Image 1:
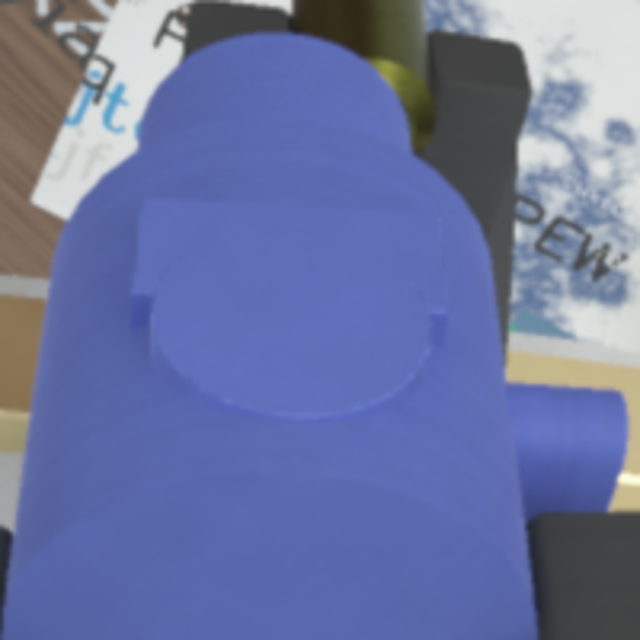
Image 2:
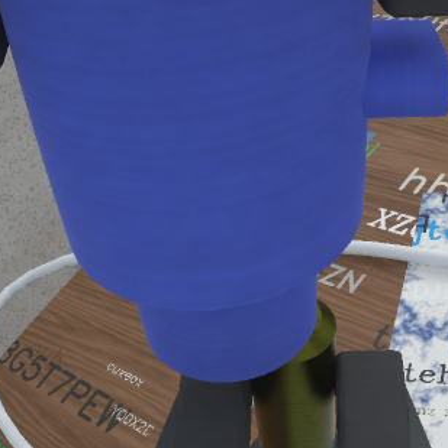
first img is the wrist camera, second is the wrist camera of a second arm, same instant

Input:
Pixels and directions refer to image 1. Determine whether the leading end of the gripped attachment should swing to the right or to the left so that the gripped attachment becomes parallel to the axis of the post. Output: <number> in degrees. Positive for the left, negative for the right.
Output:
0
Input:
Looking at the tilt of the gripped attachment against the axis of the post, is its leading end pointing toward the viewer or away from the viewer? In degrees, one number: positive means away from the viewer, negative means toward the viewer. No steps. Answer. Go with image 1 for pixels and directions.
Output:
0
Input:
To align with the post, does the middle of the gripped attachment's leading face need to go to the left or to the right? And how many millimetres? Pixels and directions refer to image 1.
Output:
right, 7.7 mm
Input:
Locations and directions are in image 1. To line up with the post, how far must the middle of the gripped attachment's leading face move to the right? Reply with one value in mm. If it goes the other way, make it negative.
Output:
7.7
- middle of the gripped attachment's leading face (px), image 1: (273, 144)
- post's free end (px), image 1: (364, 131)
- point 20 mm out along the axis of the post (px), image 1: (373, 285)
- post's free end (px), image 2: (289, 316)
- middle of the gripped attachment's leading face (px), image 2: (229, 313)
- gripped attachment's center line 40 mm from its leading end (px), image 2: (192, 34)
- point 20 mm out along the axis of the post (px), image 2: (282, 201)
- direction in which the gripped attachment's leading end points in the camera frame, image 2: [-0.01, 0.60, 0.80]
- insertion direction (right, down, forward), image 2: [-0.01, 0.60, 0.80]
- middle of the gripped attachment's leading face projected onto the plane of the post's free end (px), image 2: (231, 323)
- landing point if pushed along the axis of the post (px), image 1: (273, 129)
